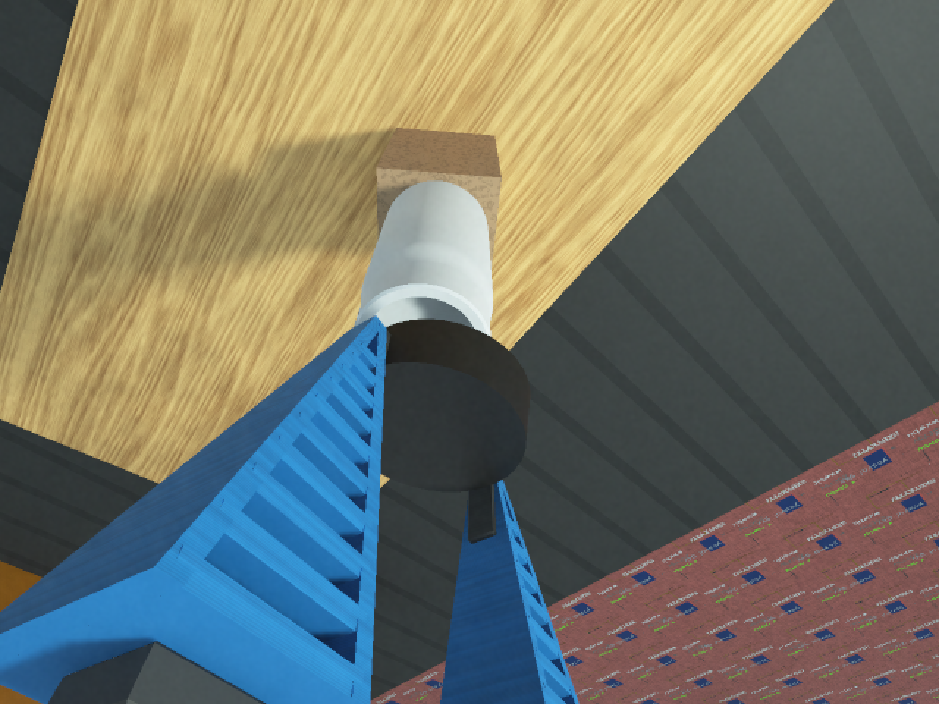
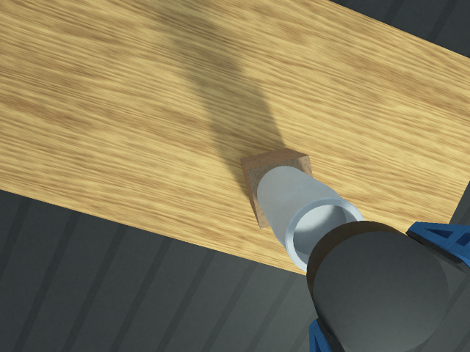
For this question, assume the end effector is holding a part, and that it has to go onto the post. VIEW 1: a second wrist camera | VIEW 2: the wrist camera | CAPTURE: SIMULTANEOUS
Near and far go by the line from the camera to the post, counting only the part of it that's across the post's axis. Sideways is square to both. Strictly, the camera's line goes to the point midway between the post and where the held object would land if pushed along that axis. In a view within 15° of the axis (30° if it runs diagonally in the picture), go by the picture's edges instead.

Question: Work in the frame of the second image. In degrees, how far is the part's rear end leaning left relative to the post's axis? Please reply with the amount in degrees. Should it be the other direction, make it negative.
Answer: +2

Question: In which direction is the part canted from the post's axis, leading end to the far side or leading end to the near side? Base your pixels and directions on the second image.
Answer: Far side

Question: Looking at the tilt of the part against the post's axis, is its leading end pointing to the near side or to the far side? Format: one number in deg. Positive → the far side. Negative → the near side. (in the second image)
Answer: +11

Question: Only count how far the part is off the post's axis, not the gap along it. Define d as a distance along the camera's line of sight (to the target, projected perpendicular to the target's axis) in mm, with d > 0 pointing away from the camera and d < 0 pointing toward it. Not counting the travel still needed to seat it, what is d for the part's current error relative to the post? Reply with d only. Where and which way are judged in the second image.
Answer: 9.1
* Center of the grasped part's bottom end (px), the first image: [441, 389]
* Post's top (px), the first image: [421, 346]
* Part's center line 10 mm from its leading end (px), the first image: [434, 414]
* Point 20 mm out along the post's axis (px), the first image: [417, 382]
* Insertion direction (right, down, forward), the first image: [0.00, -0.56, 0.83]
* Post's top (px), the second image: [326, 237]
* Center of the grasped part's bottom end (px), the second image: [363, 275]
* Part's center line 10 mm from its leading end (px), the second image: [371, 285]
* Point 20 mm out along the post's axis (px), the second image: [342, 254]
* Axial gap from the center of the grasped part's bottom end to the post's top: 2.88 cm
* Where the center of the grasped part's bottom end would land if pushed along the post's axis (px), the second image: [337, 248]
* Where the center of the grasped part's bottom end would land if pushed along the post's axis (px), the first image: [444, 336]

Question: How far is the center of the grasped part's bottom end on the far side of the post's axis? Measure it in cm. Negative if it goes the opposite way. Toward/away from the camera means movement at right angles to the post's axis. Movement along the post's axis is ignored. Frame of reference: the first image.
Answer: -0.52
